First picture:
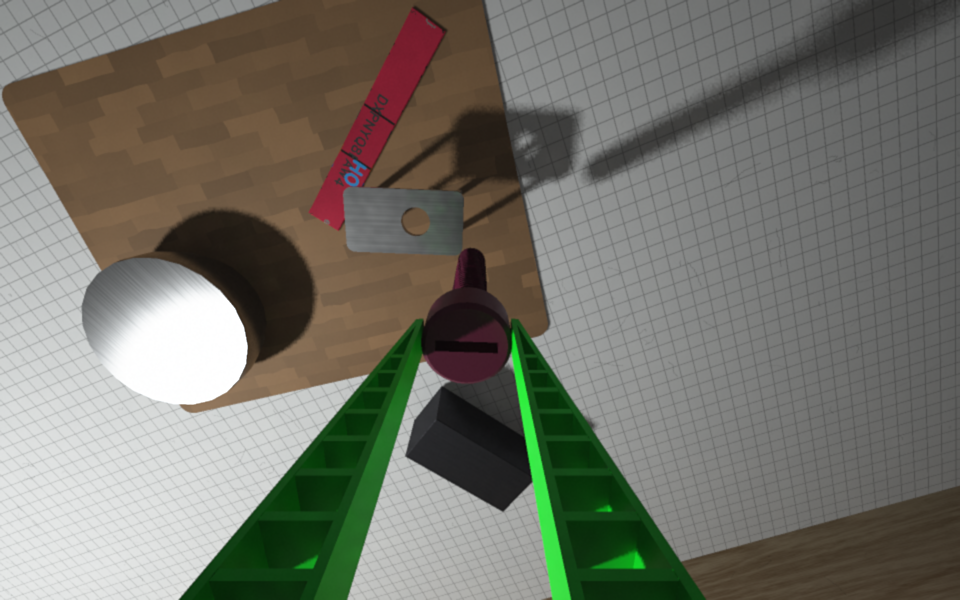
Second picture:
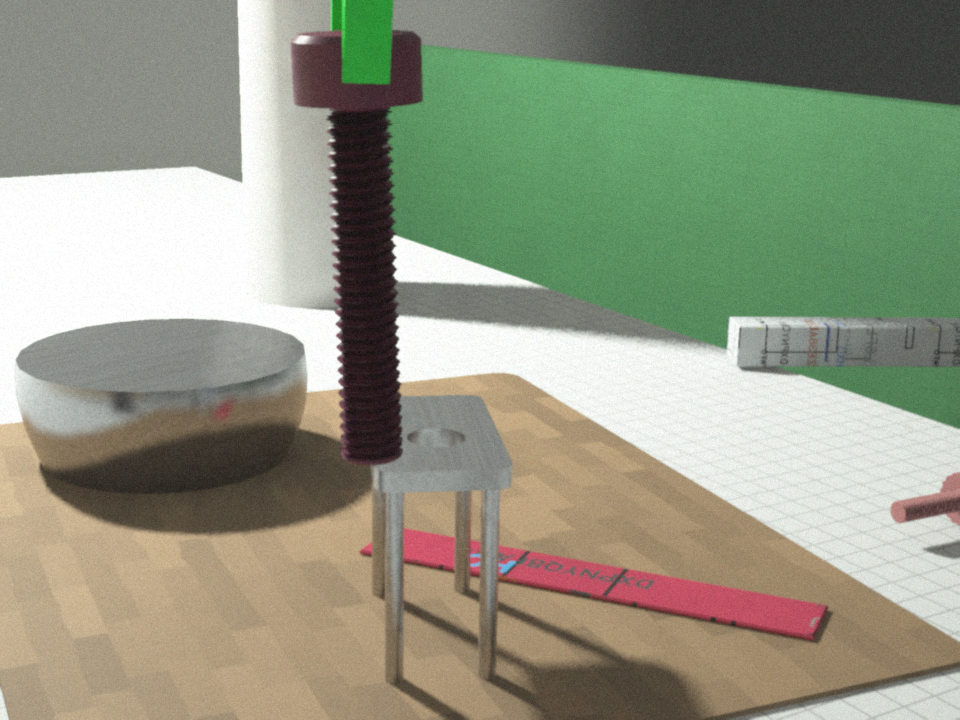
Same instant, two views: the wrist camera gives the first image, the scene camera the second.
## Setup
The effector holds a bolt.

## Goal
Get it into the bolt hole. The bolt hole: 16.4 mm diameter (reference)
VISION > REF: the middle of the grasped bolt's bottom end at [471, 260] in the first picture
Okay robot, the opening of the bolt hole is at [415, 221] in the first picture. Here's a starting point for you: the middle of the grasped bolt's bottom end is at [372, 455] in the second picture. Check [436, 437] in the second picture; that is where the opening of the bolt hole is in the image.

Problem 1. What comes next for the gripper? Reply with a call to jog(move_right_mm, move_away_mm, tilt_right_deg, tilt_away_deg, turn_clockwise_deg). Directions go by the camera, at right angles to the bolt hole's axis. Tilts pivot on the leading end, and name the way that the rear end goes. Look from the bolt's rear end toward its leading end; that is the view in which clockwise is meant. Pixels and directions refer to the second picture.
jog(16.9, 34.4, 2, 0, 0)

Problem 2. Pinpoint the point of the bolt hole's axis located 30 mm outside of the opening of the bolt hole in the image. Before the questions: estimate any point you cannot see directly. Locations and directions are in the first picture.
[406, 230]

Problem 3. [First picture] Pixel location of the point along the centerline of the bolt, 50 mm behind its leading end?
[469, 290]

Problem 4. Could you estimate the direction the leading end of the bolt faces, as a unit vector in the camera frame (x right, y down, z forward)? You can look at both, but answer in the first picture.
[0.00, -0.36, 0.93]

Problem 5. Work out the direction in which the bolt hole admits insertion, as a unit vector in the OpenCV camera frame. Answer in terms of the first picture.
[0.00, -0.33, 0.94]

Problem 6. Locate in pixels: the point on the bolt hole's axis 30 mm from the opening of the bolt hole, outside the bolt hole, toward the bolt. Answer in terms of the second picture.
[437, 332]

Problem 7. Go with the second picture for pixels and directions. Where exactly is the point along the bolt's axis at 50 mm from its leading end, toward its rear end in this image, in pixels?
[364, 261]

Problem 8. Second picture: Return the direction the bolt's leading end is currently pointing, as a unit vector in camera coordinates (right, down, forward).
[0.02, 0.96, 0.27]

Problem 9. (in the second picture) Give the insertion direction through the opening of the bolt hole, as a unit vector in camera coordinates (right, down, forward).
[-0.02, 0.96, 0.26]

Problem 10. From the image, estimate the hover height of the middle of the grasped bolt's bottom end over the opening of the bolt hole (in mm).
6.6 mm

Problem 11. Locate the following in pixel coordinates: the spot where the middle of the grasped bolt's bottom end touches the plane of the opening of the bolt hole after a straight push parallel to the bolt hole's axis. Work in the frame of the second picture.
[372, 480]

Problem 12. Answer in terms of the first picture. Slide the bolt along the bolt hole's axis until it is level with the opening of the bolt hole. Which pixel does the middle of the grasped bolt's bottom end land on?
[471, 258]

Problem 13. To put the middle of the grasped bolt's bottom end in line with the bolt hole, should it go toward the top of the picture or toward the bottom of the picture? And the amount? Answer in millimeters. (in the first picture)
Up, 21.1 mm
